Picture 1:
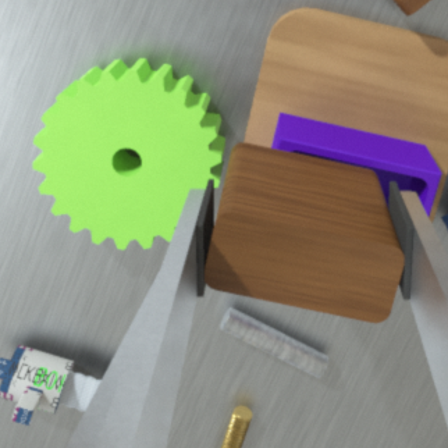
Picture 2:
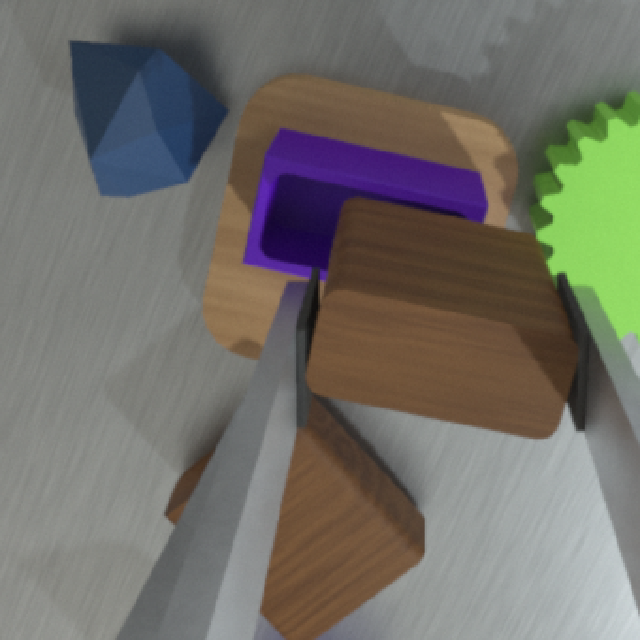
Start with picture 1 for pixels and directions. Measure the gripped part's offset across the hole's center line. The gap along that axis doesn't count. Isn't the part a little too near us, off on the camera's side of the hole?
Yes
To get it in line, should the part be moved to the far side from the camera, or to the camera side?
To the far side from the camera, 5.0 mm.
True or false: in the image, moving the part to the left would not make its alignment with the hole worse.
False
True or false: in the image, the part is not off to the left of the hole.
False
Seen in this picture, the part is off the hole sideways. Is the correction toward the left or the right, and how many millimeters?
Toward the right, 11.9 mm
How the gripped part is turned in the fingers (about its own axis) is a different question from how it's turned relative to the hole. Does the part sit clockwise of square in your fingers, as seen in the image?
Yes
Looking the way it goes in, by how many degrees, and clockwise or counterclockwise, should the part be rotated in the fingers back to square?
It should be rotated 12° counterclockwise back to square.
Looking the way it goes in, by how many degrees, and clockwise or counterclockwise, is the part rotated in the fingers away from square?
It's rotated 12° clockwise away from square.
